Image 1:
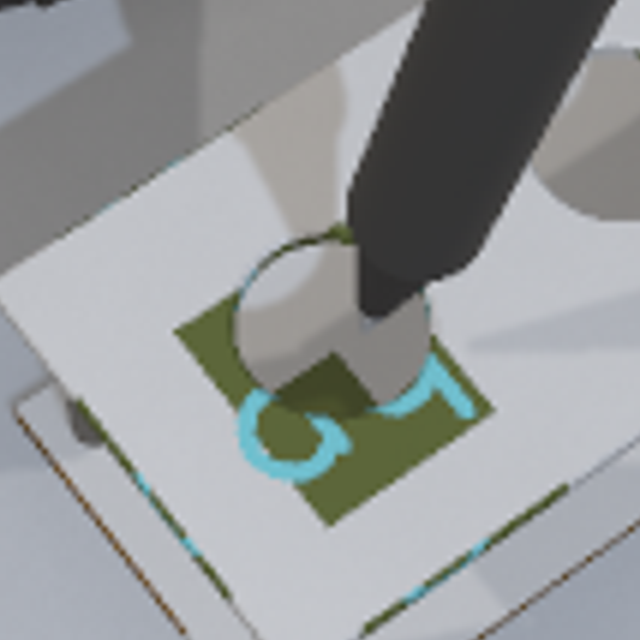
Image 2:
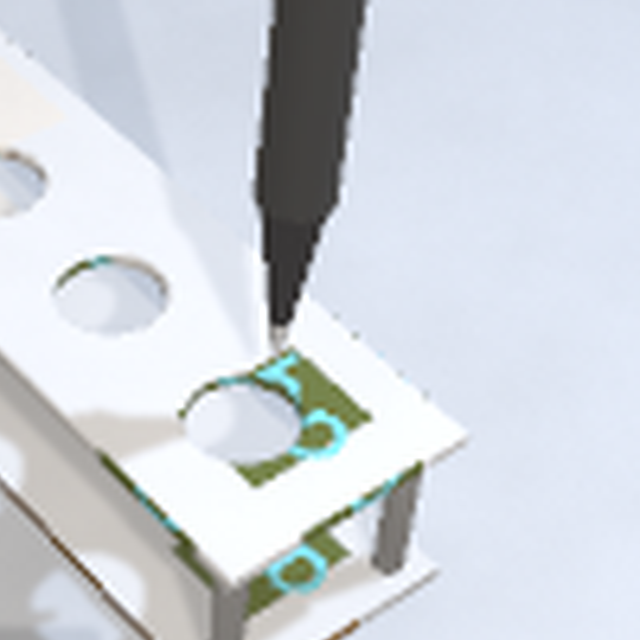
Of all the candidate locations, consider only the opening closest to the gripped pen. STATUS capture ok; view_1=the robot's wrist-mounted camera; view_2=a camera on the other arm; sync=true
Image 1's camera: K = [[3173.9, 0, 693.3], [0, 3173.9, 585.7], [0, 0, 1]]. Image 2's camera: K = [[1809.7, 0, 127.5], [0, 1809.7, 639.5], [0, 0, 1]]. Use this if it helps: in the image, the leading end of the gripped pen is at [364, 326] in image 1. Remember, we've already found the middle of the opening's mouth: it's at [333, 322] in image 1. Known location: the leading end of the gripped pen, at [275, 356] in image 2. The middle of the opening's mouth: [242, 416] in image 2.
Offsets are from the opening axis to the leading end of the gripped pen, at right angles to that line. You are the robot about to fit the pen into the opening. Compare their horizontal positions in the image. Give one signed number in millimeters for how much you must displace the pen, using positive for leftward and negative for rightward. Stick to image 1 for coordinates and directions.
+2.5 mm

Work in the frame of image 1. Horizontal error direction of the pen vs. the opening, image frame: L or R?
R

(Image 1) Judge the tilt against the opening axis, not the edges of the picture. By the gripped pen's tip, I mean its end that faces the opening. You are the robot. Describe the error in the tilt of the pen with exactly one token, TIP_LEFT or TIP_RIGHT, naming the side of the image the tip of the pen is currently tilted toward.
TIP_LEFT

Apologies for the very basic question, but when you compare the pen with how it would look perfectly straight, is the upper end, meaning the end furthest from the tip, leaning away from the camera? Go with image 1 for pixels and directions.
No

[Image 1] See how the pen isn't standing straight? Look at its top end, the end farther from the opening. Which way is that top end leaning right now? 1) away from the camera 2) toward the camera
2

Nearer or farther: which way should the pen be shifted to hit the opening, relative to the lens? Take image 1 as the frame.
Farther

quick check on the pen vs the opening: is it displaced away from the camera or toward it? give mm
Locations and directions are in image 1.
toward the camera, 3.9 mm

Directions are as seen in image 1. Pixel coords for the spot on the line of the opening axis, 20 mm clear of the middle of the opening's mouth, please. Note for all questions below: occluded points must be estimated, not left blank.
[338, 226]

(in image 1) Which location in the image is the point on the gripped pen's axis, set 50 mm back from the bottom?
[482, 77]

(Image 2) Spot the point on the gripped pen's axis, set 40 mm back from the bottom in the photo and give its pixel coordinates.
[308, 91]

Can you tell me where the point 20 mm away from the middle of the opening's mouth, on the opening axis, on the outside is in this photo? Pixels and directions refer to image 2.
[251, 311]

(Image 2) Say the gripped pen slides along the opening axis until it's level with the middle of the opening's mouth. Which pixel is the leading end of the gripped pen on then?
[271, 404]

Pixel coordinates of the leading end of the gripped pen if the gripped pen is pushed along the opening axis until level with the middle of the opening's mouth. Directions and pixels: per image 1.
[361, 367]

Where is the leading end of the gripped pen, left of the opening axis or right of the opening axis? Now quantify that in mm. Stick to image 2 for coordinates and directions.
right, 3.8 mm

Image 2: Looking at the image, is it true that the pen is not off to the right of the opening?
No
